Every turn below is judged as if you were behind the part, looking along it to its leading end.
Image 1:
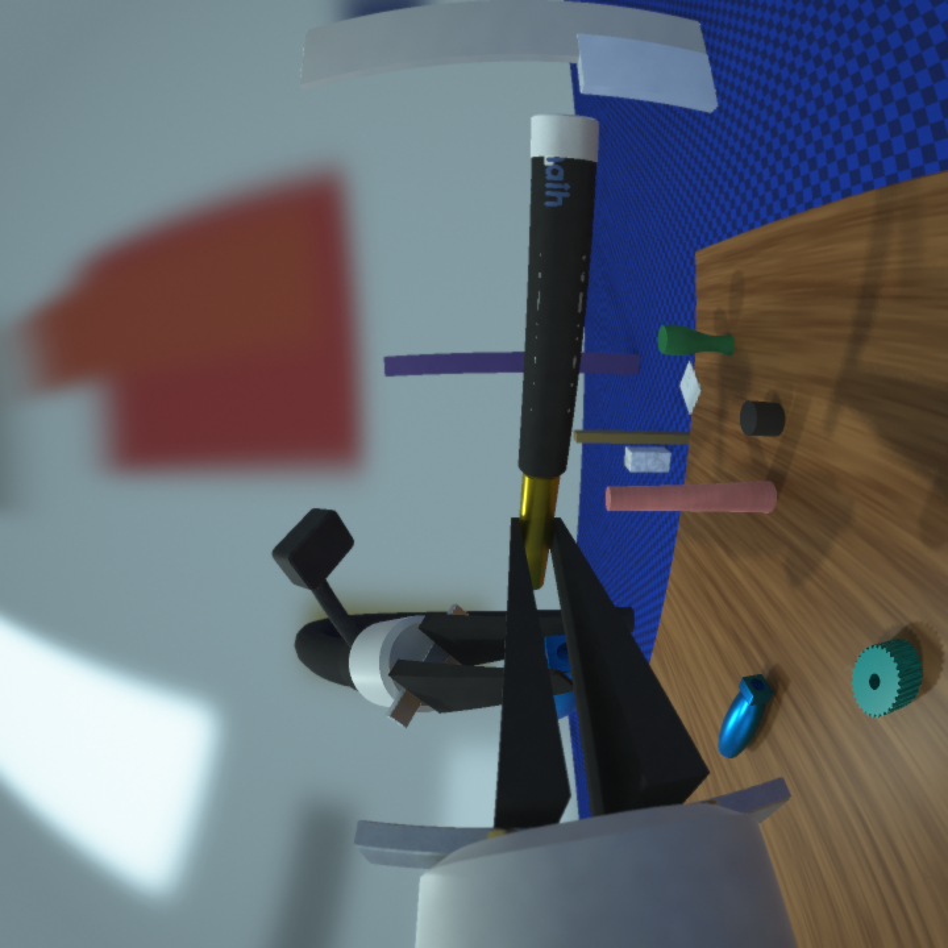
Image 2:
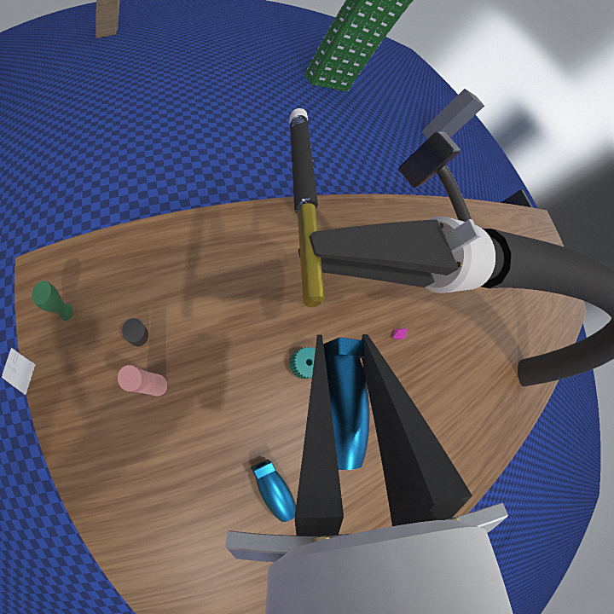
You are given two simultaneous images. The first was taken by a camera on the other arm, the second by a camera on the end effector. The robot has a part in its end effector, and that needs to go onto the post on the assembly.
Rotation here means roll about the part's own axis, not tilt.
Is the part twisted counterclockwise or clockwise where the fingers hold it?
clockwise
